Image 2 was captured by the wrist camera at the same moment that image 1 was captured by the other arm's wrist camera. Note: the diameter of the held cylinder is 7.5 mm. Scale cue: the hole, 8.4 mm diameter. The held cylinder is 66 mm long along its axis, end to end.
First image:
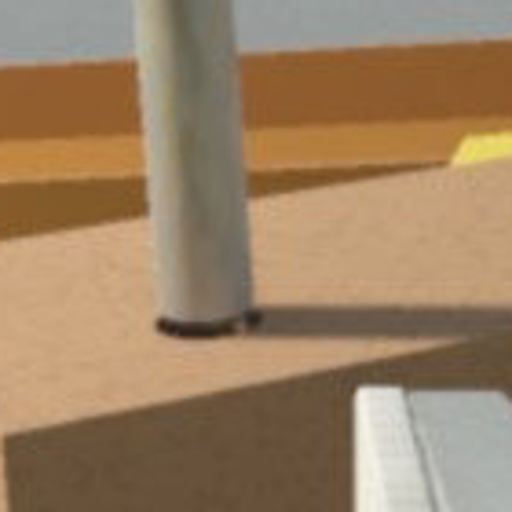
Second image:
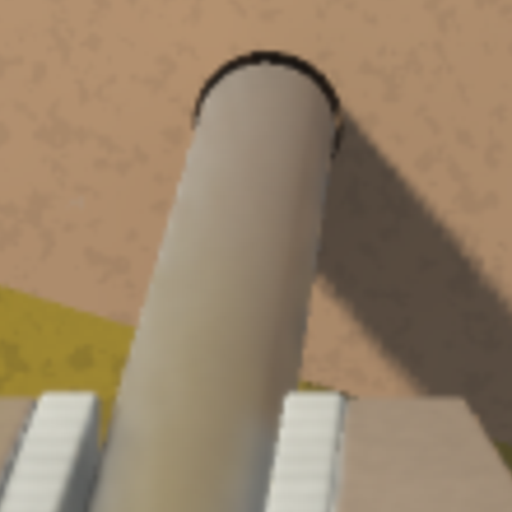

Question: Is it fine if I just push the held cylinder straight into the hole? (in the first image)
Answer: Yes. It's lined up and straight, so push it straight in.
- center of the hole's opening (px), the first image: (208, 321)
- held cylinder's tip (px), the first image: (207, 317)
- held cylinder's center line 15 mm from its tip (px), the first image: (192, 125)
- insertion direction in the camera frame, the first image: [0.07, 0.99, 0.09]
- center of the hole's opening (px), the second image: (268, 122)
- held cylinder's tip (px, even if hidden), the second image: (268, 122)
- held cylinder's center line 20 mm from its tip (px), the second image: (235, 273)
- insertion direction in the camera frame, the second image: [0.00, -0.20, 0.98]
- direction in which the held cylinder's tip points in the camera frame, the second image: [0.00, -0.20, 0.98]
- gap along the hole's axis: 0.3 mm
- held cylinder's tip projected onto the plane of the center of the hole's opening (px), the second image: (268, 120)
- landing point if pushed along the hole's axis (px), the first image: (207, 321)
